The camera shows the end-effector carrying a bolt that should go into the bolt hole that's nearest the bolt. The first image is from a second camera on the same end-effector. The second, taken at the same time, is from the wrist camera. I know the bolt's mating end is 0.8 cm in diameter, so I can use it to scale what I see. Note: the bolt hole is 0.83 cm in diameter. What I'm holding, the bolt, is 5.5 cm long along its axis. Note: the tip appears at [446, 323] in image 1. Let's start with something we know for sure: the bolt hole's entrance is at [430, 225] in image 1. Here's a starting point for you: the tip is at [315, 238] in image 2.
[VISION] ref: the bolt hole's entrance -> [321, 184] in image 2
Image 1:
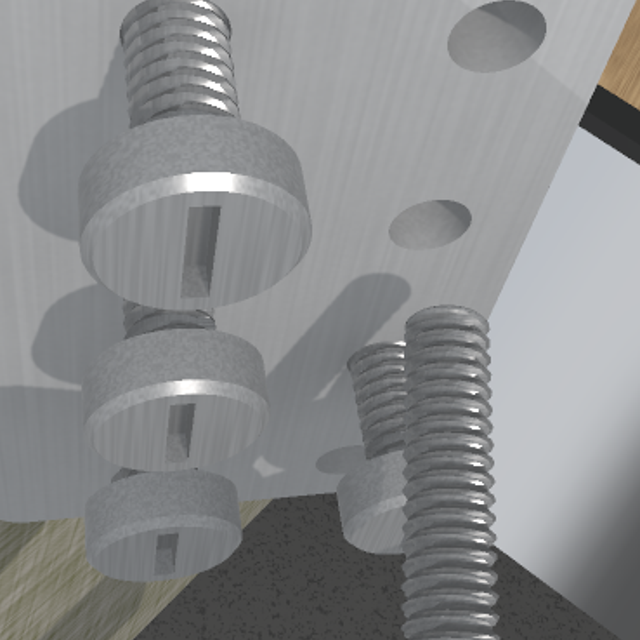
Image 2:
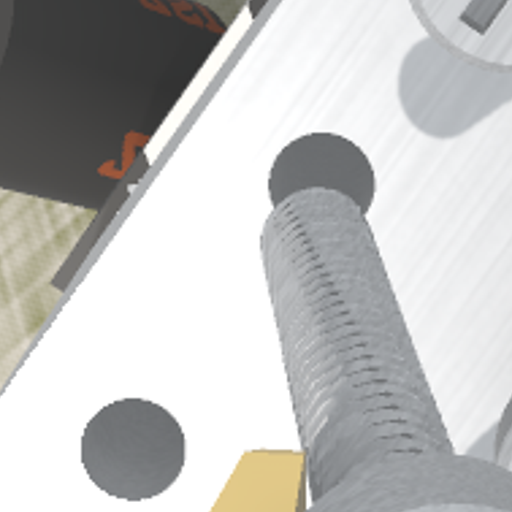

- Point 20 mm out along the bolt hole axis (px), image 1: [474, 408]
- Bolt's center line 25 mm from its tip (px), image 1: [450, 598]
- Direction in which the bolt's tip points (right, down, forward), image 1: [0.00, -0.84, 0.54]
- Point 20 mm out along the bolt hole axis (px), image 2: [293, 274]
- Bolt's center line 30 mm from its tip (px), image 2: [368, 426]
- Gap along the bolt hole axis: 11.3 mm
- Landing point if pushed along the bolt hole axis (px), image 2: [329, 190]
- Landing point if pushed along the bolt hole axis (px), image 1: [423, 225]
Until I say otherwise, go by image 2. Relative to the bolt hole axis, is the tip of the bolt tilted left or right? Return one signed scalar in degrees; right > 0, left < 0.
-11
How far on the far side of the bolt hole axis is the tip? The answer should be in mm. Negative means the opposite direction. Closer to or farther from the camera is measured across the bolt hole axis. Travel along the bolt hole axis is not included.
0.3
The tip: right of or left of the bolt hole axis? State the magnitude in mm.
Right, 0.7 mm
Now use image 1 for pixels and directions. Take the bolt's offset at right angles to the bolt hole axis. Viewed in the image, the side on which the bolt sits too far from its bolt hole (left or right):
Left
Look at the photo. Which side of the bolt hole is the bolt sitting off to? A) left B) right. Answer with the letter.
A
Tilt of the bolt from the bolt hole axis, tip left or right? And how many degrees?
Right, 11°
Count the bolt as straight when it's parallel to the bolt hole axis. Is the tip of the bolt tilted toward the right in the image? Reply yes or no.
yes
